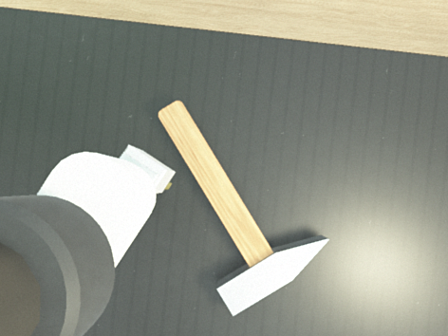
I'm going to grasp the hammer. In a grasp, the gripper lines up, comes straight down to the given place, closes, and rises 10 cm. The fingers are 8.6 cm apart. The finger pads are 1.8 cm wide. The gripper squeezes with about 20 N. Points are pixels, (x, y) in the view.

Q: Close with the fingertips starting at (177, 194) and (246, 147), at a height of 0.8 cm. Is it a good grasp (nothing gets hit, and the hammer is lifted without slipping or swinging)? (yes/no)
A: no
